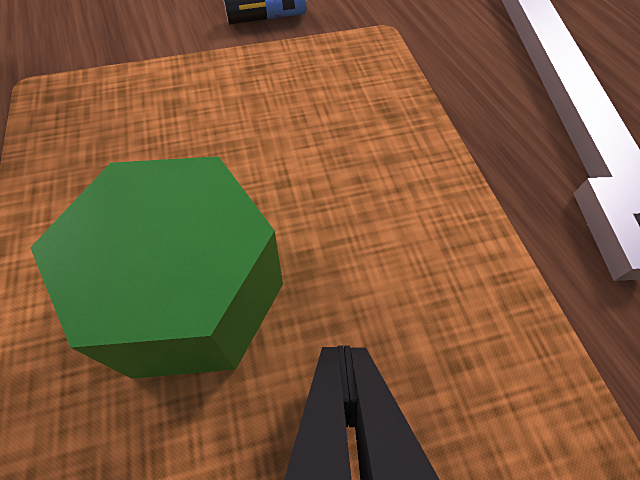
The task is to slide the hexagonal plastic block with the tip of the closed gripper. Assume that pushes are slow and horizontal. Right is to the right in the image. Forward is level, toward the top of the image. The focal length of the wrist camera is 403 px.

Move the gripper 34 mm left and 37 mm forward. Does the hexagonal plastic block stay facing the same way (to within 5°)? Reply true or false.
false
